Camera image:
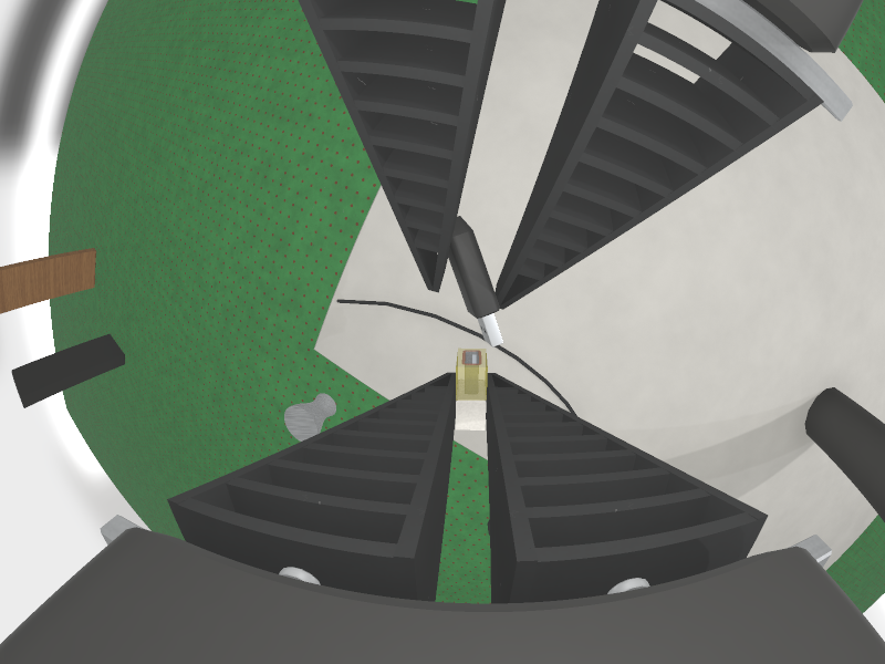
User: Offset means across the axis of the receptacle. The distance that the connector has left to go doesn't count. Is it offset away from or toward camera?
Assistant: Away
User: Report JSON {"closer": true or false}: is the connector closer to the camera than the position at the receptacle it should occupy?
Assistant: {"closer": false}
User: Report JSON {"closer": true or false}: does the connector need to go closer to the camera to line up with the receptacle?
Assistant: {"closer": true}
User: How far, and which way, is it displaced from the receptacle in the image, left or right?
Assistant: 7.9 mm right
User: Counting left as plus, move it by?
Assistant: 7.9 mm
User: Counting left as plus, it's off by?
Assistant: -7.9 mm
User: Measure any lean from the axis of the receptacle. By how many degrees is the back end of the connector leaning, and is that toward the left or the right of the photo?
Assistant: 20°, toward the left.
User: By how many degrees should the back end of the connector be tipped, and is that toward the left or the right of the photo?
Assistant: 20°, toward the right.
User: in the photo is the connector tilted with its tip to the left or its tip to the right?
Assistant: right
